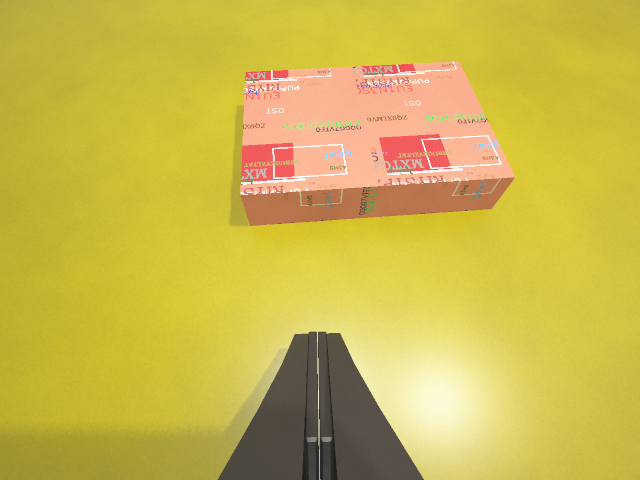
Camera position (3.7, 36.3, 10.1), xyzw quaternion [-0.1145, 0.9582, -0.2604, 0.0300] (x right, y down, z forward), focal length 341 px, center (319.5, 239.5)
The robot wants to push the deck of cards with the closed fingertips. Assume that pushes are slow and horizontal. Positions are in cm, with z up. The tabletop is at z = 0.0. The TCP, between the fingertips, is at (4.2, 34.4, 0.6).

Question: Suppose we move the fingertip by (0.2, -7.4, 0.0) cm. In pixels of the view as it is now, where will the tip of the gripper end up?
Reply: (358, 157)

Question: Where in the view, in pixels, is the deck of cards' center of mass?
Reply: (362, 137)

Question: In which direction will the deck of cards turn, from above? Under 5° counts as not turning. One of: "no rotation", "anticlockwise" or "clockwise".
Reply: no rotation

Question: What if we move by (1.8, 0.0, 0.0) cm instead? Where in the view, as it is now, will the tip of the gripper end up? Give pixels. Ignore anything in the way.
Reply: (252, 340)
